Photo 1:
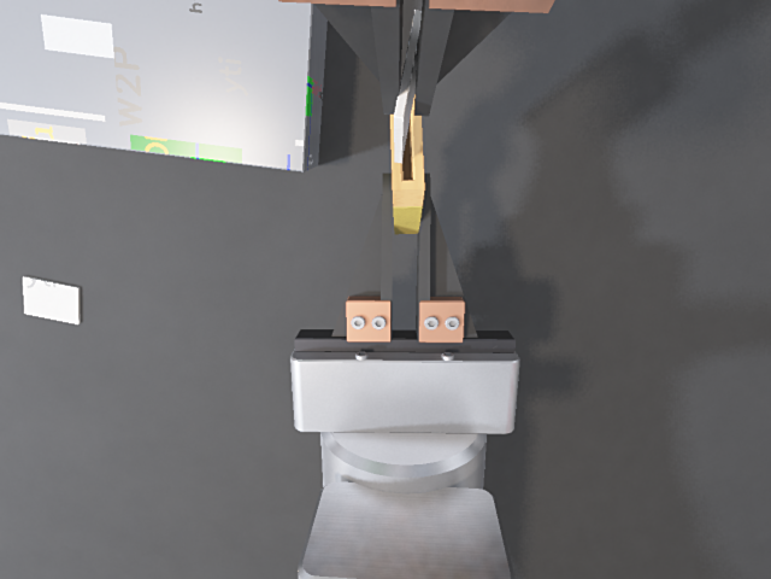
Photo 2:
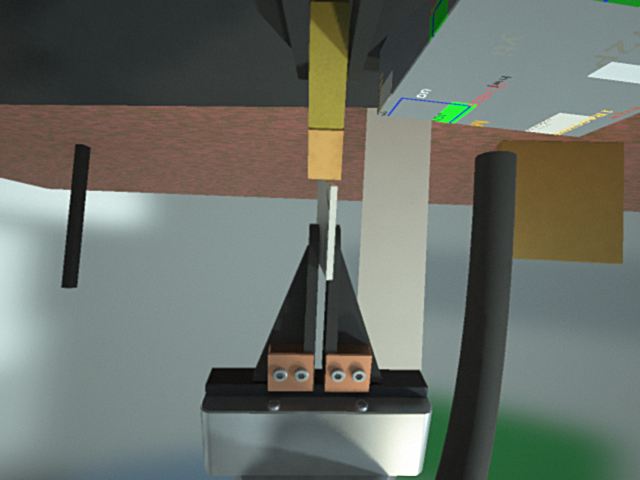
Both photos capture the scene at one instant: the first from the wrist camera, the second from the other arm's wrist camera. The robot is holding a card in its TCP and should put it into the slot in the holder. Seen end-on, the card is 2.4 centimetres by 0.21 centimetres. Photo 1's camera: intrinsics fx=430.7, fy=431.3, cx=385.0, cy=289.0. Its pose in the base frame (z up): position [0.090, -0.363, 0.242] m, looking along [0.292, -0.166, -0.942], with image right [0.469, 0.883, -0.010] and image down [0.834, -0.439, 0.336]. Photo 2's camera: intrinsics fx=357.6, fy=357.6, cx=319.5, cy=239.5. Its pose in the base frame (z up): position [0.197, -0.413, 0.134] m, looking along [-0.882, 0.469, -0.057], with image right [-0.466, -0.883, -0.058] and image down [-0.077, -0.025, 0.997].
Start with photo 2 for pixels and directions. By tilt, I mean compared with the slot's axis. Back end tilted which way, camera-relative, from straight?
Toward the camera.
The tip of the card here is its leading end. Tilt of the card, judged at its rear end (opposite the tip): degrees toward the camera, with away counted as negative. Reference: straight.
10°
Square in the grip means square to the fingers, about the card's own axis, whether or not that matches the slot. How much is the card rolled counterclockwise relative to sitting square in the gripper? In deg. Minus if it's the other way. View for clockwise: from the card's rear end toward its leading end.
-8
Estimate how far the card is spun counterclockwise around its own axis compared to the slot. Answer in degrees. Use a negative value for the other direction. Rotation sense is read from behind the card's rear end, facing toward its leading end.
-13
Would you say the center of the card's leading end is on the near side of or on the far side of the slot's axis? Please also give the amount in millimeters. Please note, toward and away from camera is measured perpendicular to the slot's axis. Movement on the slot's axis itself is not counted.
Far side, 2.4 mm
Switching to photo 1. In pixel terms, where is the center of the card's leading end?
[405, 122]
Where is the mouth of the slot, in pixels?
[406, 140]
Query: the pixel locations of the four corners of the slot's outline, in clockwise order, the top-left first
[400, 103], [410, 103], [413, 179], [402, 179]
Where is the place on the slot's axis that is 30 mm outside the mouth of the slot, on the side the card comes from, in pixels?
[408, 74]
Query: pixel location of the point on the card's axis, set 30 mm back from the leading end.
[408, 68]
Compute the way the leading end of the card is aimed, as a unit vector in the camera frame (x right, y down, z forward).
[0.02, 0.01, 1.00]
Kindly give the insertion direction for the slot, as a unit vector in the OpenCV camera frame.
[0.03, 0.18, 0.98]
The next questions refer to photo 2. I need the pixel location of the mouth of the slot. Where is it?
[326, 165]
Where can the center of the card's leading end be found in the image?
[327, 180]
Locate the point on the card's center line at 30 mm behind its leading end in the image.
[323, 261]
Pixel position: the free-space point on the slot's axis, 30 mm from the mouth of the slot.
[323, 245]
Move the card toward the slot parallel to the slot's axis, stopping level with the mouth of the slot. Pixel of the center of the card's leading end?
[327, 163]
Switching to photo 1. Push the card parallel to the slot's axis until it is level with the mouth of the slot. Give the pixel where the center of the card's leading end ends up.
[405, 133]
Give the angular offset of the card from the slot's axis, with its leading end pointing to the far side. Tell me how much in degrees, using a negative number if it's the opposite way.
10
